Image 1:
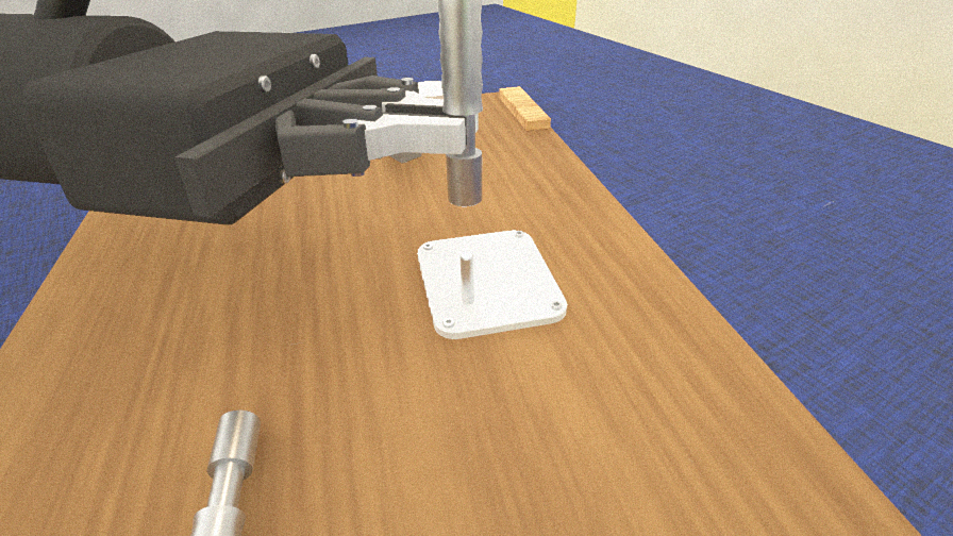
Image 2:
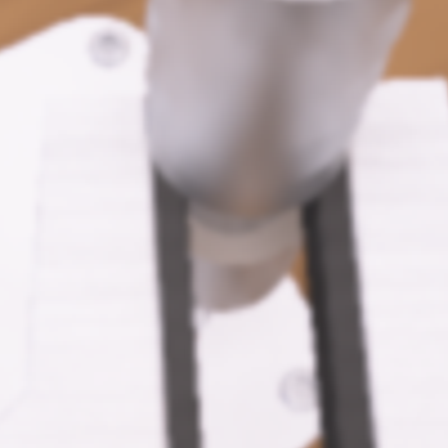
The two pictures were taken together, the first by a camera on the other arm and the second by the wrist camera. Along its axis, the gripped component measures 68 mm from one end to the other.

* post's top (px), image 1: (466, 255)
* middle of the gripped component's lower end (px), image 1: (465, 199)
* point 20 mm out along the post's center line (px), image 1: (465, 211)
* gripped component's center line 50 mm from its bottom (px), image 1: (461, 54)
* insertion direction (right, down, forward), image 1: [0.01, 0.80, 0.60]
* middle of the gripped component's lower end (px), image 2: (219, 238)
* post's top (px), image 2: (184, 306)
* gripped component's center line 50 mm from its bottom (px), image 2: (269, 19)
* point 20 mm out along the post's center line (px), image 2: (210, 254)
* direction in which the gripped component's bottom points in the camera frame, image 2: [0.09, 0.33, 0.94]
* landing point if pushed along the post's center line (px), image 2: (185, 306)
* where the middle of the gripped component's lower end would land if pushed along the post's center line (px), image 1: (466, 255)
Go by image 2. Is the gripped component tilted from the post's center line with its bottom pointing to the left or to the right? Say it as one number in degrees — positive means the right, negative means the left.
4
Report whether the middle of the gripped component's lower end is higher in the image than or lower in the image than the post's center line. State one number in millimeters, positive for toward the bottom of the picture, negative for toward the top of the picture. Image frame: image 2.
0
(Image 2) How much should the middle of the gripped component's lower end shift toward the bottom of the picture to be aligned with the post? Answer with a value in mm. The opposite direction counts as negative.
0
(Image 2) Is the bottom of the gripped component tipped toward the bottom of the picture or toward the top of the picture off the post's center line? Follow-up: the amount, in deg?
up, 1°
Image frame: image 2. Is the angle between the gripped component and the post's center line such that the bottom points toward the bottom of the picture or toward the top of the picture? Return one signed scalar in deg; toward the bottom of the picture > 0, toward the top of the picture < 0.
-1
